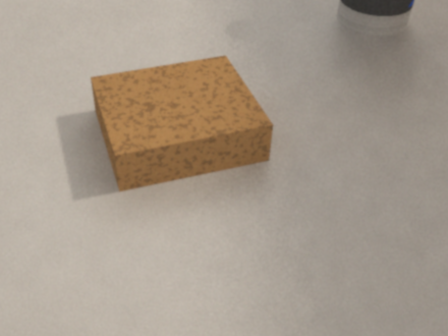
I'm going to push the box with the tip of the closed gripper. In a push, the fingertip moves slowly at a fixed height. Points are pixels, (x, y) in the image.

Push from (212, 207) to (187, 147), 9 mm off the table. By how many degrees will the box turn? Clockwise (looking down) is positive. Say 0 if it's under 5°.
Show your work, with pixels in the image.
In the image, it goes mostly up.
The center of mass is at (177, 117). Projected to the push's height, it's at (177, 122).
The push's line passes through the center of mass.
Pushing up, through the center of mass, slides it with almost no turn.
Answer: 0
